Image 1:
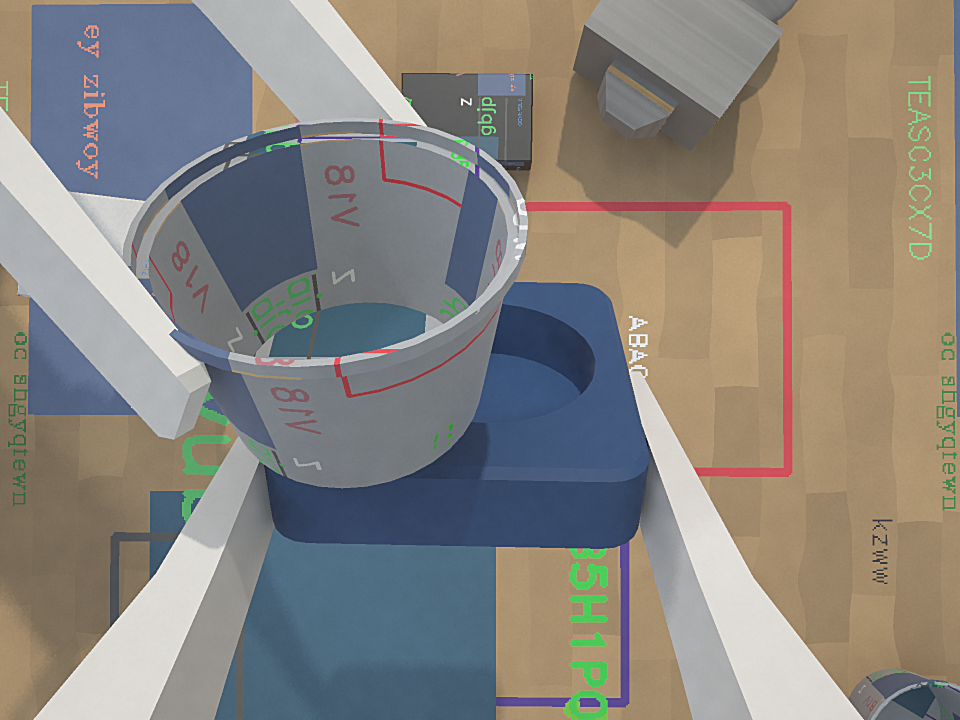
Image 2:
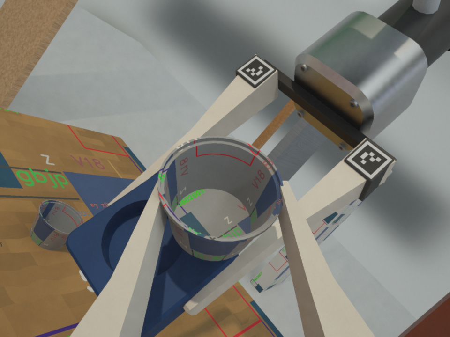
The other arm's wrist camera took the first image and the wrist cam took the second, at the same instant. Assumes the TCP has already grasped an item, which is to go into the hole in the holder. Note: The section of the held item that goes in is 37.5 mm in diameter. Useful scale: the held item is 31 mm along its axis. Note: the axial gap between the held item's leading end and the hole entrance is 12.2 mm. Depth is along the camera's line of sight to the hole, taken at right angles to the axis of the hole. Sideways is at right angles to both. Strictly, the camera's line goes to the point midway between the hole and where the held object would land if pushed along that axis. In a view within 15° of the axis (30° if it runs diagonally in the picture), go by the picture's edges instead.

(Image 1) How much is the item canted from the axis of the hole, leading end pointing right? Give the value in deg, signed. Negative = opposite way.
3
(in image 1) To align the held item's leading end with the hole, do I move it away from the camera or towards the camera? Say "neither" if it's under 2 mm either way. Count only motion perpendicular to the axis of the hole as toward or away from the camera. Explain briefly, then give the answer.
Image 1: leading end at [358, 386], hole at [486, 356]
Image 2: leading end at [212, 222], hole at [143, 237]
Let g be the gap along the axis, d the offset away from image 1's camera, and s the offset to the right in image 1
s ≈ -21.7 mm
In image 1 it looks -5.0 mm out along the axis: 0.84 g + 0.55 d + 0.04 s = -5.0
In image 2 it looks 29.3 mm across the axis (right is positive): -0.99 d - 0.16 s = 29.3
Solving: g = 12.2 mm, d = -26.1 mm
Final answer: away
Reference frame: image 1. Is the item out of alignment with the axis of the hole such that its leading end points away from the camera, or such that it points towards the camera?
away
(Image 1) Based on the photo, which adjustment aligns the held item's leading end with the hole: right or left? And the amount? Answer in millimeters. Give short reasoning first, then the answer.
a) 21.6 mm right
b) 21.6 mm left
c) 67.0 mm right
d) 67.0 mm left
Leading end at [358, 386], hole at [486, 356]
Gap along the axis ≈ 12.2 mm
Pushed straight in, it lands at [362, 448]
Its miss has a component of 125.1 px left
Scale that way ≈ 5.78 px/mm
Offset = 125.1 / 5.78 = 21.6 mm
Final answer: a
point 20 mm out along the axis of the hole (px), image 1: [489, 260]
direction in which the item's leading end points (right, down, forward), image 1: [0.02, 0.70, 0.72]
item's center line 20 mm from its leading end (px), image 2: [218, 198]
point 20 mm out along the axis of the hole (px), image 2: [133, 221]
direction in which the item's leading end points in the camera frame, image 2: [-0.15, 0.61, 0.78]
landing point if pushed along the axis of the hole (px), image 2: [214, 232]
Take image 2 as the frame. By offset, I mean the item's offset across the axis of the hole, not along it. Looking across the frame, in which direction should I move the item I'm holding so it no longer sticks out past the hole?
To the left.
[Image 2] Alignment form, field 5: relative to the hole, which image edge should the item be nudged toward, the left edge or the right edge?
Left edge
